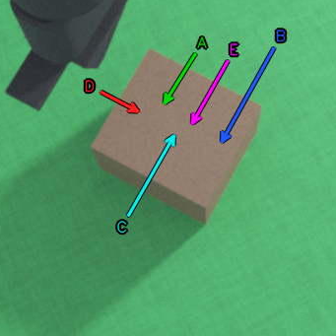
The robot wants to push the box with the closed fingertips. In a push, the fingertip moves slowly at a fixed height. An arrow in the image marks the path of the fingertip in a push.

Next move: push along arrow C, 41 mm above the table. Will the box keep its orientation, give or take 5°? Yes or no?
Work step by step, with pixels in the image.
The push goes from (128, 215) to (173, 136).
In the image, it goes mostly up.
The center of mass is at (178, 138). Projected to the push's height, it's at (177, 132).
The push's line passes through the center of mass.
Pushing up, through the center of mass, slides it with almost no turn.
Answer: Yes
